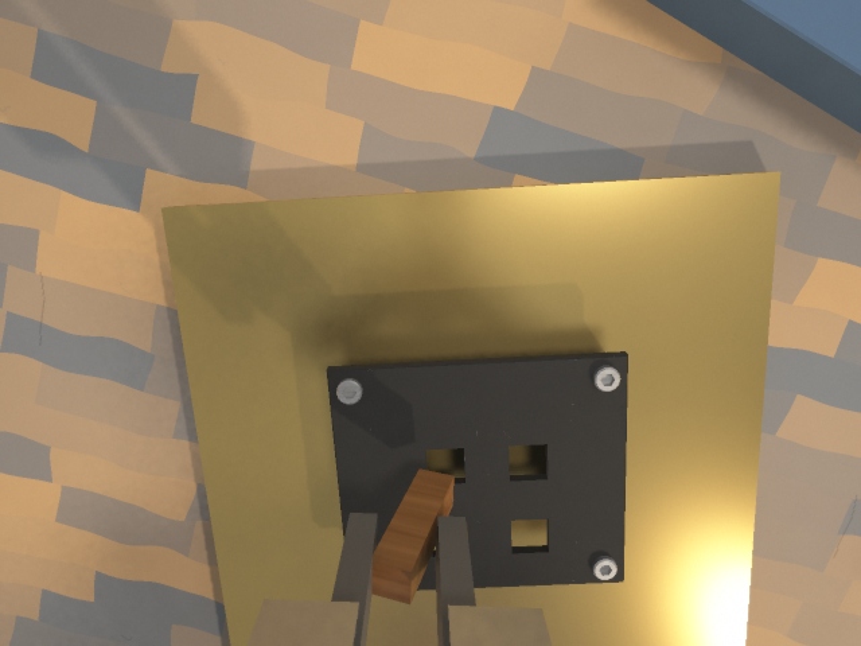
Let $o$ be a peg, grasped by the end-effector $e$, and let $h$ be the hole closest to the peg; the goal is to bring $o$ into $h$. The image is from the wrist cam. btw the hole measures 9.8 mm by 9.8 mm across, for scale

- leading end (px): (436, 487)
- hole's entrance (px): (445, 466)
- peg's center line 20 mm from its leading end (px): (408, 544)
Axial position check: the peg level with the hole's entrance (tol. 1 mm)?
no
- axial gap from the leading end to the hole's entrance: 10 mm
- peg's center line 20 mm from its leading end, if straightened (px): (435, 534)
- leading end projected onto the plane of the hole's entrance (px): (436, 466)
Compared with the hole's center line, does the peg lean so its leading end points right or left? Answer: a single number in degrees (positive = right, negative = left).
17
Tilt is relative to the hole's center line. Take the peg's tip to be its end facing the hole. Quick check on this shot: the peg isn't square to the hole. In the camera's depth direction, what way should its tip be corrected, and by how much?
Away from the camera, 10°
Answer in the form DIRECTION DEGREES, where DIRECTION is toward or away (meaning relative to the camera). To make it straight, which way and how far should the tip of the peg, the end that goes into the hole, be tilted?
away 10
